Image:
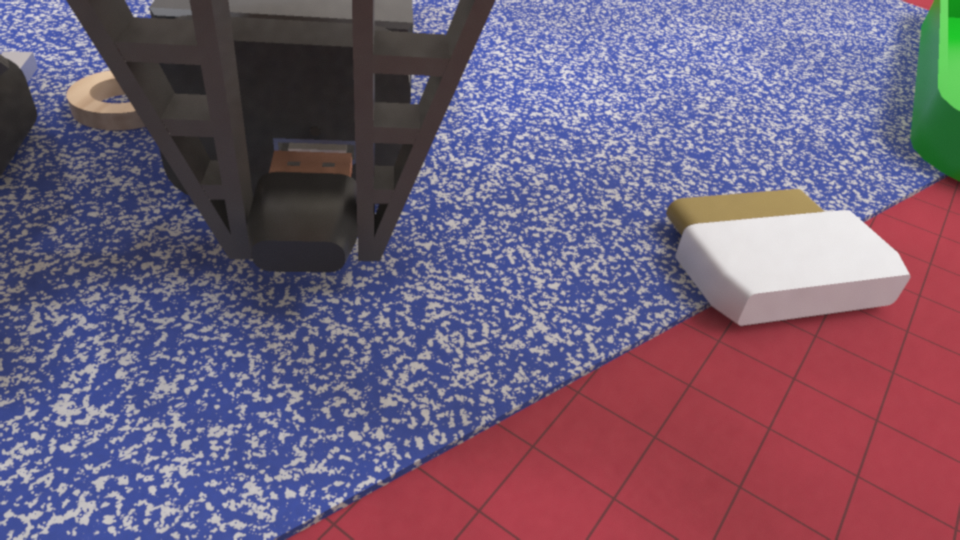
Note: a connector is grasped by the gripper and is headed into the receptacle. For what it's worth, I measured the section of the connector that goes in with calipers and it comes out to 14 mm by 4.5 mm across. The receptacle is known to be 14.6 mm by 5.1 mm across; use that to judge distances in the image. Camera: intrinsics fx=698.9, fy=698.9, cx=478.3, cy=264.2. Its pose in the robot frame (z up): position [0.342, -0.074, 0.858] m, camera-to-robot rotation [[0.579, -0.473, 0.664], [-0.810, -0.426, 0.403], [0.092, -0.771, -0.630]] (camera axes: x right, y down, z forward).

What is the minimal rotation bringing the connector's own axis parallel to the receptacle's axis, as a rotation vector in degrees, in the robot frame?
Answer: [-2, 2, 0]
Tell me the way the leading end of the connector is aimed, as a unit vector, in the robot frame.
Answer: [0.76, 0.65, 0.05]
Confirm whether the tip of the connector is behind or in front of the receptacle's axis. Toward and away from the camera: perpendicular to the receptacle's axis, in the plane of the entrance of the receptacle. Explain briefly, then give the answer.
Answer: Leading end at (314, 161), receptacle at (317, 154)
Gap along the axis ≈ 6.6 mm
Pushed straight in, it lands at (317, 143)
Its miss has a component of 11.2 px toward the viewer
Scale that way ≈ 4.41 px/mm
Offset = 11.2 / 4.41 = 2.5 mm
Final answer: in front
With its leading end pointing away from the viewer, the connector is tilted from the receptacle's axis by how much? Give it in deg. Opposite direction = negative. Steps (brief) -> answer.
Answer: If it were straight, the connector would be seen about 32° from end-on
It's seen about 35° from end-on
Its tail end leans 35 - 32 = 3° away from the viewer, so its leading end points toward the viewer
Final answer: -3
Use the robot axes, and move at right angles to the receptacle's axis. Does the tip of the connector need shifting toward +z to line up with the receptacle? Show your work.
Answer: Move to the right ≈ 0.4 mm, along [0.64, -0.74, -0.19]
Move away from the viewer ≈ 2.5 mm, along [-0.13, 0.15, -0.98]
z: 0.4 × -0.19 + 2.5 × -0.98 = -2.5 mm
Final answer: no
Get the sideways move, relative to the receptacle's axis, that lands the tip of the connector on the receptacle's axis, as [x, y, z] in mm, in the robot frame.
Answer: [-0.1, 0.1, -2.6]
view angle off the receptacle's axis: 31°
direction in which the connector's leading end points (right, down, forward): [-0.08, -0.68, 0.73]
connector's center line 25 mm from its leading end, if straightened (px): (300, 242)
